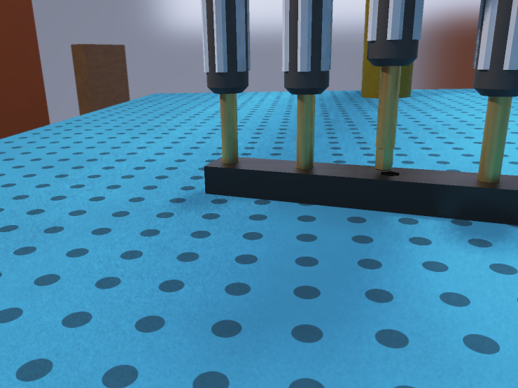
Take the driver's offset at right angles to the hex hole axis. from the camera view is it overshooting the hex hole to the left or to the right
to the left

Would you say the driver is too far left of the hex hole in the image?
Yes

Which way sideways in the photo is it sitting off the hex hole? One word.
left
